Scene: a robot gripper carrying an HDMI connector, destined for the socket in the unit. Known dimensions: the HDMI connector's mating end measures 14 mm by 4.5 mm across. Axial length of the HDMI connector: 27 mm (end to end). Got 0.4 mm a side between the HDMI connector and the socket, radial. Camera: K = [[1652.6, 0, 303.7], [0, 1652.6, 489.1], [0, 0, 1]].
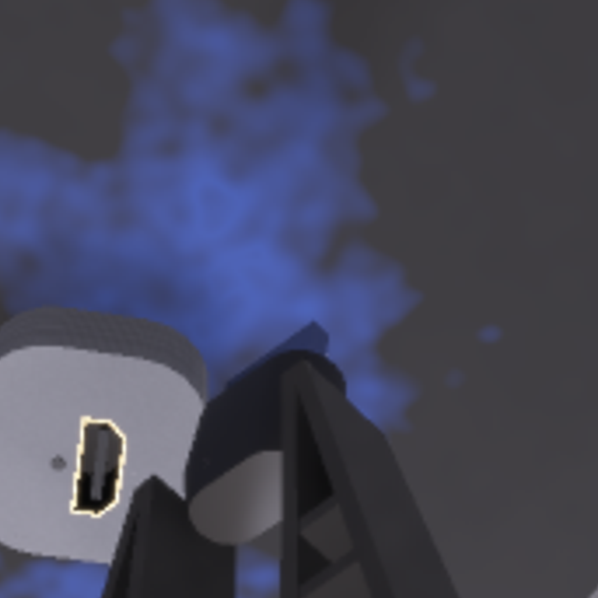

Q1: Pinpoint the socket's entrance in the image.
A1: (99, 468)
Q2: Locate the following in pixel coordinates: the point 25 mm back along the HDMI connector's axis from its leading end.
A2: (253, 489)
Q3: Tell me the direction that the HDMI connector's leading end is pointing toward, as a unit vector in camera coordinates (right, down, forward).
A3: [0.11, -0.60, 0.79]
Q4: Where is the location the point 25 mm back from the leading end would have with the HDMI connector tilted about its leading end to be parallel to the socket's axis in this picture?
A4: (283, 486)
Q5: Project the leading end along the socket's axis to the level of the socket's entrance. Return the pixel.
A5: (282, 308)
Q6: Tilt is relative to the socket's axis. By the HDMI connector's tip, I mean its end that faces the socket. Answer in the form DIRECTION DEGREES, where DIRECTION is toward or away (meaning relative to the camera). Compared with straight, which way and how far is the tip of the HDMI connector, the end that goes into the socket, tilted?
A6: toward 2
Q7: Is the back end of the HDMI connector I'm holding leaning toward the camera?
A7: No.
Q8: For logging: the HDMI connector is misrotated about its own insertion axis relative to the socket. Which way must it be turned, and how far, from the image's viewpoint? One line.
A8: counterclockwise 38 degrees
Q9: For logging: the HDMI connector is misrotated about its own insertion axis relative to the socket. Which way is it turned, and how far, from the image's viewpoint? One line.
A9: clockwise 38 degrees
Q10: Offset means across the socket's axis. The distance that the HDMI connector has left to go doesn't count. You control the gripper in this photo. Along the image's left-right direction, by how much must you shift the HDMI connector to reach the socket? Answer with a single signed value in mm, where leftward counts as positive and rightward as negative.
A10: +21.7 mm
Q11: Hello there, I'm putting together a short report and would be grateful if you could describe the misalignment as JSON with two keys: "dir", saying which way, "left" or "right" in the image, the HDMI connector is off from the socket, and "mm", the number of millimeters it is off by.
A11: {"dir": "right", "mm": 21.7}
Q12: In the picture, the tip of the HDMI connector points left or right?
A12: right
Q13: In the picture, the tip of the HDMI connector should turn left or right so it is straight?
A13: left
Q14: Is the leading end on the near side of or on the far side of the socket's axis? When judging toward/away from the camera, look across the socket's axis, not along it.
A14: near side
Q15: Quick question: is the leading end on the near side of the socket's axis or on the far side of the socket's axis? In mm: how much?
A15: near side, 26.5 mm
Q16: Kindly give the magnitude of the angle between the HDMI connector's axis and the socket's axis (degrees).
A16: 8°
